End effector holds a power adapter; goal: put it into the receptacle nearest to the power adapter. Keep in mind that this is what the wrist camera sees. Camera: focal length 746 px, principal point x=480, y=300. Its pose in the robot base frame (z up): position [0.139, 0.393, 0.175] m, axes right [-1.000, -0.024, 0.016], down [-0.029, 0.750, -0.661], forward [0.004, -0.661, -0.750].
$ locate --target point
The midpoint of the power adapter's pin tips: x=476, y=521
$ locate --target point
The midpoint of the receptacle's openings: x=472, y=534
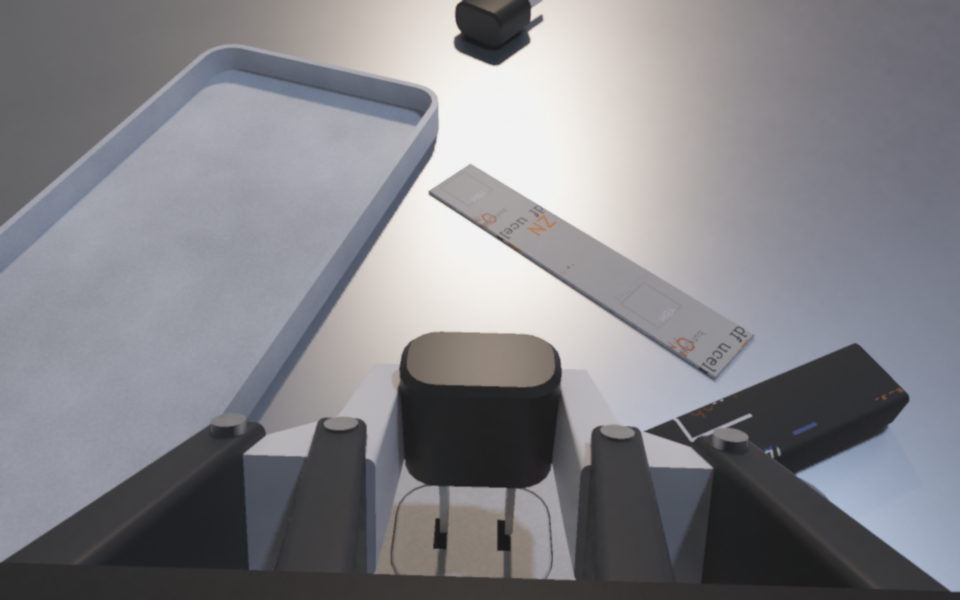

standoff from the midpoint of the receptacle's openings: 4 mm

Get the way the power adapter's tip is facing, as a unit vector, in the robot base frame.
[0.00, 0.20, -0.98]
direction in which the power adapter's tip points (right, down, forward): [-0.02, 0.80, 0.60]

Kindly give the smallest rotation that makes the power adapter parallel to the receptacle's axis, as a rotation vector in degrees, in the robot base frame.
[2, 0, 0]

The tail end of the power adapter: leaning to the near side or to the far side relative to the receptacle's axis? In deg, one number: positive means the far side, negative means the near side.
-1.5

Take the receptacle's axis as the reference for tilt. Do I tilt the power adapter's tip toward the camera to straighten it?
Yes.

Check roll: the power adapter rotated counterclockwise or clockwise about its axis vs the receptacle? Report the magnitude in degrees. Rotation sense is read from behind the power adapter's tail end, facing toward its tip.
0.0 deg

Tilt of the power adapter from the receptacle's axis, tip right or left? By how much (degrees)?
0.1 deg right

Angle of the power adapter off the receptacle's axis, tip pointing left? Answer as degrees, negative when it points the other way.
-0.1
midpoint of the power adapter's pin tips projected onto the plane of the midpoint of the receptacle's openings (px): x=476, y=532

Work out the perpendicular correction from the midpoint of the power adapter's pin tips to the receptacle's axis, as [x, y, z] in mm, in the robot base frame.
[0.8, 0.4, 0.1]

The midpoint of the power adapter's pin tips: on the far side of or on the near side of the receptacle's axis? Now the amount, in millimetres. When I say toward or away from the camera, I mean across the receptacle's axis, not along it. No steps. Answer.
0 mm

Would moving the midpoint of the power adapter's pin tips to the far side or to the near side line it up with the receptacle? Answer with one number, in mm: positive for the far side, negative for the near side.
0
